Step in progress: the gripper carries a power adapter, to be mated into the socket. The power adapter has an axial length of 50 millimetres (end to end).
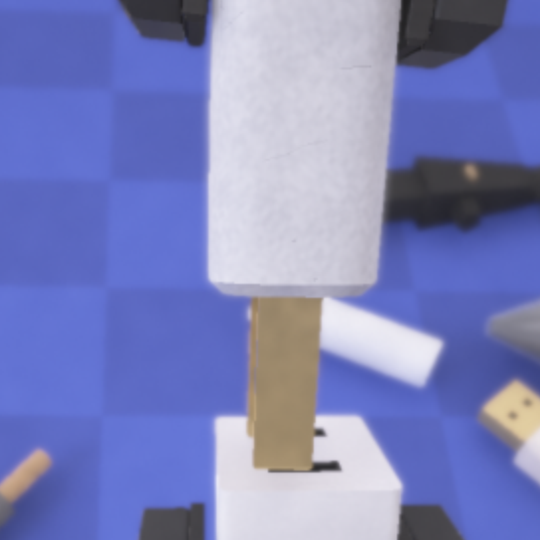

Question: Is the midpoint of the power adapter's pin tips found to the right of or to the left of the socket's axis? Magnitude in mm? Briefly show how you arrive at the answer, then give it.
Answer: Tip at (276, 451), socket at (297, 448)
Gap along the axis ≈ 1.5 mm
Pushed straight in, it lands at (276, 464)
Its miss has a component of 20.9 px to the left
Scale that way ≈ 8.5 px/mm
Offset = 20.9 / 8.5 = 2.5 mm
Answer: Left, 2.5 mm
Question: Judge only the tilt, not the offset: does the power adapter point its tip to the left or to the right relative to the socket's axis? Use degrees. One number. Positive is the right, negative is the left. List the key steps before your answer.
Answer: Tip at (276, 451)
30 mm back along its center line: (290, 165)
If it were straight, that would be at (285, 165)
The difference has a component of 5.3 px to the right
At about 10.05 px/mm, that's 5.3 / 10.05 = 0.5 mm
Its tail end leans asin(0.5 / 30) = 1° that way, so its tip points to the left
Answer: -1
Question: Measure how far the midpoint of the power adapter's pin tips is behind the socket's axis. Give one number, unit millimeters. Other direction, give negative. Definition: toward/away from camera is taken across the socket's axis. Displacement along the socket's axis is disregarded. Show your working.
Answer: Tip at (276, 451), socket at (297, 448)
Gap along the axis ≈ 1.5 mm
Pushed straight in, it lands at (276, 464)
Its miss has a component of 16.3 px toward the viewer
Scale that way ≈ 2.8 px/mm
Offset = 16.3 / 2.8 = 5.8 mm
Answer: -5.8
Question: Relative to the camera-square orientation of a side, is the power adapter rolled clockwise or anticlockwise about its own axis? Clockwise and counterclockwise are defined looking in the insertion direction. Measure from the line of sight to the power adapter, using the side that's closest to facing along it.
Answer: Anticlockwise
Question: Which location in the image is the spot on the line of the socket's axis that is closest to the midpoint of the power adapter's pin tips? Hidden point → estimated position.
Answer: (298, 436)
